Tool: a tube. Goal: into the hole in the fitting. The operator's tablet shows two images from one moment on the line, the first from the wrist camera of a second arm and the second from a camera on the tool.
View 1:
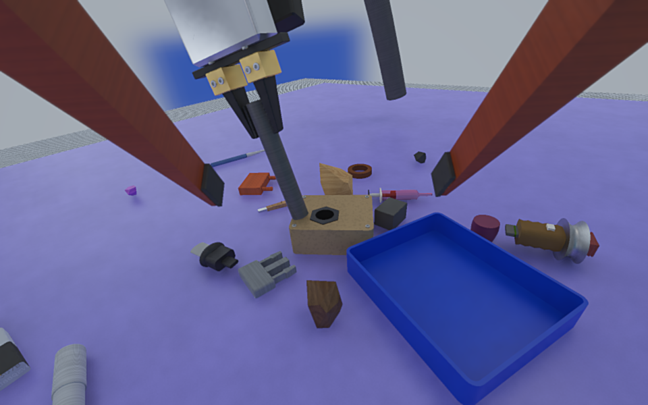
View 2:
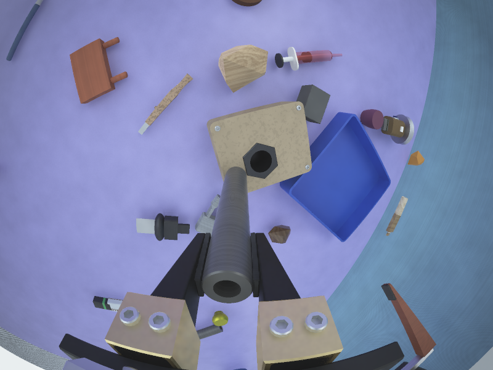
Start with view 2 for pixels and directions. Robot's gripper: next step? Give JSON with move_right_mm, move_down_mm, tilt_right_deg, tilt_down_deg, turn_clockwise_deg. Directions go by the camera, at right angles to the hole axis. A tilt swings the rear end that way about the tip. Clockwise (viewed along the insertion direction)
{"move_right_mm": 22.1, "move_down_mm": -10.5, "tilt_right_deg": 14, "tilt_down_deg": 1, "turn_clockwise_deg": 0}
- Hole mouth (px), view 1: [324, 214]
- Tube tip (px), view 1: [300, 215]
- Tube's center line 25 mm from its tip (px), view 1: [291, 193]
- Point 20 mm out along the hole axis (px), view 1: [323, 197]
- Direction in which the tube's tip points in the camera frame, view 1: [0.30, 0.86, 0.42]
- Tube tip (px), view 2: [236, 176]
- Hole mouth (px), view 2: [261, 161]
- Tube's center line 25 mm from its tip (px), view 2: [234, 188]
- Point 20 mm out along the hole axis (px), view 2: [270, 168]
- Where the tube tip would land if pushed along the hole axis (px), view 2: [235, 175]
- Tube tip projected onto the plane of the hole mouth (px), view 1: [300, 217]
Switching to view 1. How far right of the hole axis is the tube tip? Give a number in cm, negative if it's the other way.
-2.45
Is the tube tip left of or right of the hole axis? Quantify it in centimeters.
Left, 2.45 cm
